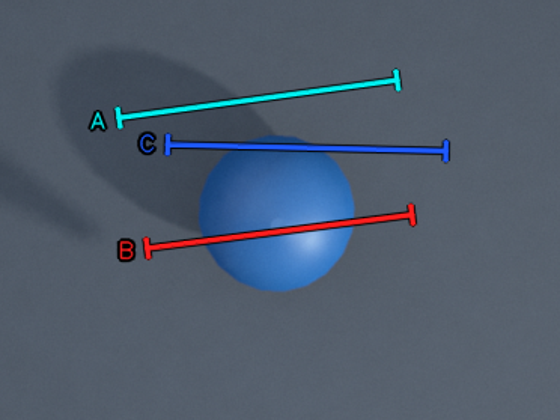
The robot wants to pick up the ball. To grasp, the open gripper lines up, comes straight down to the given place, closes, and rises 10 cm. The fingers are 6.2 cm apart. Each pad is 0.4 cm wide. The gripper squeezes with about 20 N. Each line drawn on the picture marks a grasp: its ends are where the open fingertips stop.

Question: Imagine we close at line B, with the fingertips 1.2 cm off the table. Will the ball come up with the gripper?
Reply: Yes.
